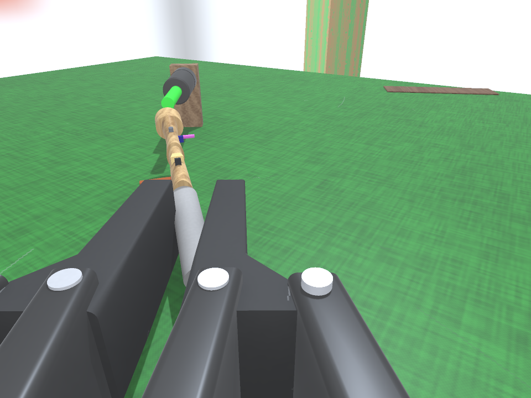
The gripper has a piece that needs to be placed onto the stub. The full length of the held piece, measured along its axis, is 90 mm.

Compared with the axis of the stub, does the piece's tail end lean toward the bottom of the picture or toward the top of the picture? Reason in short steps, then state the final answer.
Leading end at (168, 119)
50 mm back along its center line: (181, 183)
If it were straight, that would be at (139, 166)
The difference has a component of 20.1 px toward the bottom of the picture
At about 3.04 px/mm, that's 20.1 / 3.04 = 6.6 mm
Its tail end leans asin(6.6 / 50) = 8° that way, so its leading end points toward the top of the picture
So: down
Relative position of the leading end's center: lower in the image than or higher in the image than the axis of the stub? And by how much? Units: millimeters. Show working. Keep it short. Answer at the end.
Leading end at (168, 119), stub at (167, 103)
Gap along the axis ≈ 7.2 mm
Pushed straight on, it lands at (170, 114)
Its miss has a component of 10.9 px toward the bottom of the picture
Scale that way ≈ 2.33 px/mm
Offset = 10.9 / 2.33 = 4.7 mm
So: 4.7 mm lower
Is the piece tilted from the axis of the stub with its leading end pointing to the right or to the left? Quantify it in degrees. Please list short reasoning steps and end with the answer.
Leading end at (168, 119)
50 mm back along its center line: (181, 183)
If it were straight, that would be at (139, 166)
The difference has a component of 37.7 px to the right
At about 3.35 px/mm, that's 37.7 / 3.35 = 11.3 mm
Its tail end leans asin(11.3 / 50) = 13° that way, so its leading end points to the left
So: 13° left
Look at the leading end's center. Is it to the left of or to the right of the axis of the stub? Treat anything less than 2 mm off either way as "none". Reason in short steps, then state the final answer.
Leading end at (168, 119), stub at (167, 103)
Gap along the axis ≈ 7.2 mm
Pushed straight on, it lands at (170, 114)
Its miss has a component of 1.7 px to the right
Scale that way ≈ 2.35 px/mm
Offset = 1.7 / 2.35 = 0.7 mm
So: none
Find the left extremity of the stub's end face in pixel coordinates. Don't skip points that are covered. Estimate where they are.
(161, 103)
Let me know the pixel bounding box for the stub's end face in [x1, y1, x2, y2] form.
[161, 97, 174, 110]
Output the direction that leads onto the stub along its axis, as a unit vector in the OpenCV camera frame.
[-0.07, -0.47, 0.88]
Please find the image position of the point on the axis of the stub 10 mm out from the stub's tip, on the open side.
(163, 109)
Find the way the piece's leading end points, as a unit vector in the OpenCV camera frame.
[-0.29, -0.57, 0.77]
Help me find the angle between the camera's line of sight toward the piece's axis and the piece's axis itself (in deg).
23
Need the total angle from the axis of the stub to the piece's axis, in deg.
15
